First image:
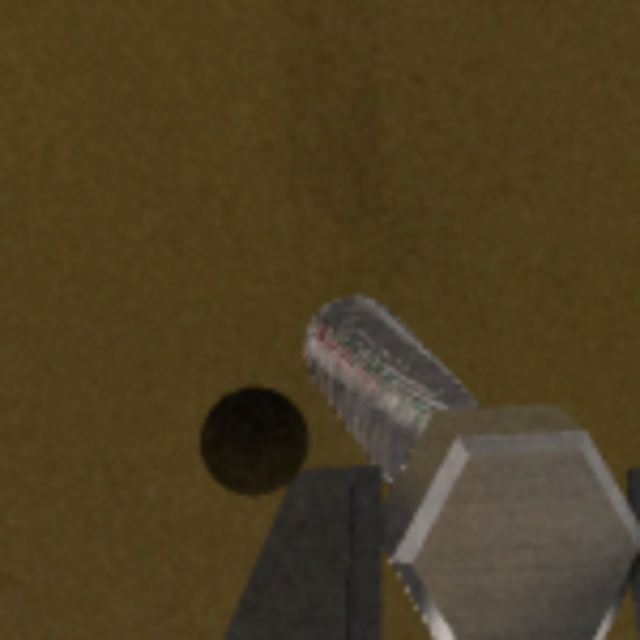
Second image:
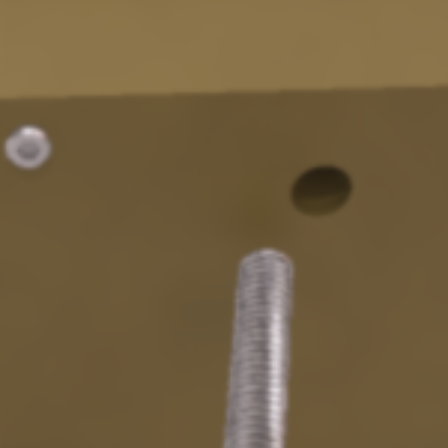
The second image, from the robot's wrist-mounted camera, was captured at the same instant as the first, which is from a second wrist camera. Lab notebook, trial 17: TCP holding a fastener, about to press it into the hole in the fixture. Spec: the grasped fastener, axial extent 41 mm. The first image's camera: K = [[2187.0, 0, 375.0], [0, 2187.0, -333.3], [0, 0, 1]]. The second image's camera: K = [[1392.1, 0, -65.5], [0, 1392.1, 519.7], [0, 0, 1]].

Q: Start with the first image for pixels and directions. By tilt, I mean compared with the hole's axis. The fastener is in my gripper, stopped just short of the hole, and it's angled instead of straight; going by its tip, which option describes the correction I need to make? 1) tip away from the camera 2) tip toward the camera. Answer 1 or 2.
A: 2
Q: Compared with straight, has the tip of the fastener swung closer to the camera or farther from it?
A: farther
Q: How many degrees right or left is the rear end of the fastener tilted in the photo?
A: 8° right.
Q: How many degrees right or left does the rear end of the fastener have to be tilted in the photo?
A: 8° left.
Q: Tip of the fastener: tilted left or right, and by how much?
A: Left by 8°
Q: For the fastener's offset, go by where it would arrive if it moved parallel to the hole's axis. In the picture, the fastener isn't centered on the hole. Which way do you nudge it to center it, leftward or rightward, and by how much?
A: Leftward, 6.1 mm
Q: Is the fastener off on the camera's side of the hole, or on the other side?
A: the camera's side
